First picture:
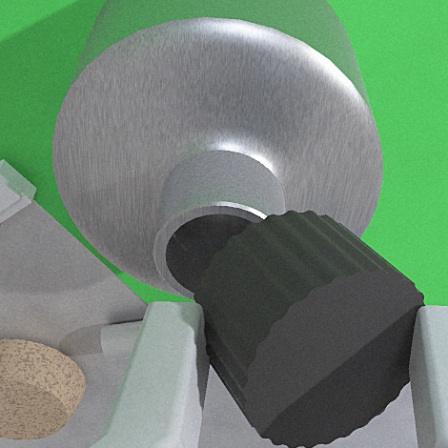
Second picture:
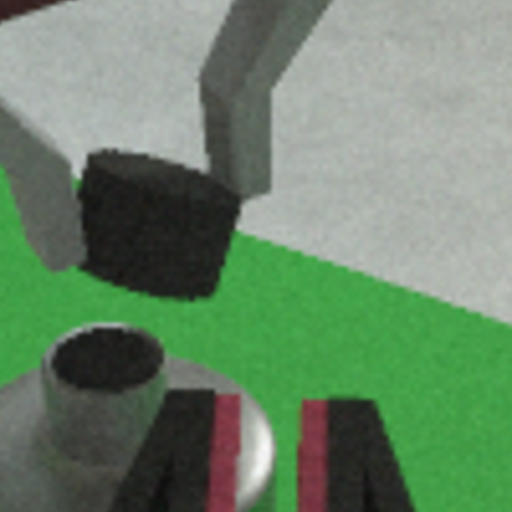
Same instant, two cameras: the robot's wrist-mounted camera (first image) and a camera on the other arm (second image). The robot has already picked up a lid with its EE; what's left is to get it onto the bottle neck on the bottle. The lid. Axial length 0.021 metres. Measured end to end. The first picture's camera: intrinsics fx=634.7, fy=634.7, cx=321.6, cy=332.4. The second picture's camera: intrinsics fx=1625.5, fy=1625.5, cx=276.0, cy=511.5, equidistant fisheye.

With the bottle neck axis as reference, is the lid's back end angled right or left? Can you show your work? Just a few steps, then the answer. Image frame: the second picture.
Leading end at (138,270)
20 mm back along its center line: (165,179)
If it were straight, that would be at (133,188)
The difference has a component of 32.9 px right
At about 4.96 px/mm, that's 32.9 / 4.96 = 6.6 mm
Its back end leans asin(6.6 / 20) = 19° that way, so its leading end points left
Final answer: right

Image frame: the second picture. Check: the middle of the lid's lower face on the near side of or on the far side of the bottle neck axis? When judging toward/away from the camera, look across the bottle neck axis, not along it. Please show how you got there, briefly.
The second picture: leading end at (138,270), bottle neck at (103,358)
The first picture: leading end at (281,297), bottle neck at (222,259)
Let g be the gap along the axis, d the offset away from the second picture's camera, and s the offset to the right in the second picture
s ≈ 8.7 mm
In the second picture it looks 17.4 mm out along the axis: 0.8 g + 0.6 d - 0.01 s = 17.4
In the first picture it looks 6.3 mm out along the axis: 0.64 g - 0.74 d + 0.2 s = 6.3
Solving: g = 16.1 mm, d = 7.7 mm
Final answer: far side

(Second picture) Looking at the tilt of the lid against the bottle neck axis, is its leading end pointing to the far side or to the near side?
near side

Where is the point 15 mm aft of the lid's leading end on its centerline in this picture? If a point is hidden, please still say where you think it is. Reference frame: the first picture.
(323,344)

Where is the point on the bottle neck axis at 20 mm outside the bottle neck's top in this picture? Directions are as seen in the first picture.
(220,333)

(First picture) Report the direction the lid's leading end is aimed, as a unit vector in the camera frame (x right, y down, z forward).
[-0.50, -0.54, 0.68]

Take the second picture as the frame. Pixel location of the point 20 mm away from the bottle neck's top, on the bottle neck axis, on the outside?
(96,279)

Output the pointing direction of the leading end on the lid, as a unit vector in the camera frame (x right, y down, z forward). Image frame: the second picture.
[-0.29, 0.88, 0.37]

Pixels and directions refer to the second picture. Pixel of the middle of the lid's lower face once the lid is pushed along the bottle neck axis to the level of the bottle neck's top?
(142,332)

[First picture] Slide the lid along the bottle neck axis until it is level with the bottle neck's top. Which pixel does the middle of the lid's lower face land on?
(277,240)

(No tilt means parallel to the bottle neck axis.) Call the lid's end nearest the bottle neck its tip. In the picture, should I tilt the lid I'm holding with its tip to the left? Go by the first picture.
No

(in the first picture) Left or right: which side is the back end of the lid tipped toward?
Right
